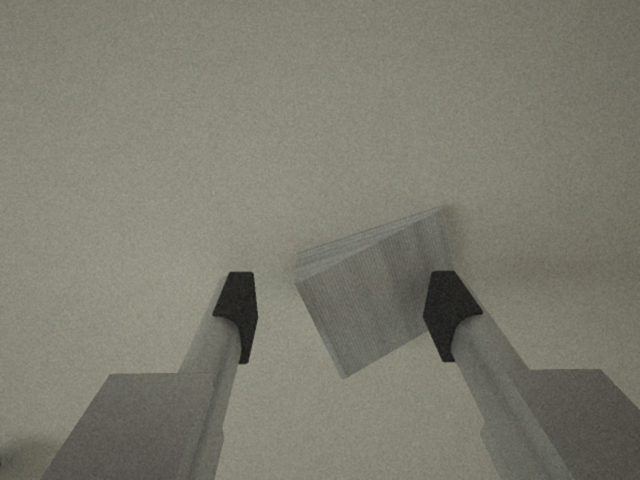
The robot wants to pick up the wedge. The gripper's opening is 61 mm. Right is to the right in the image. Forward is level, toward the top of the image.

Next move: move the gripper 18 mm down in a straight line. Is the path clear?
No.
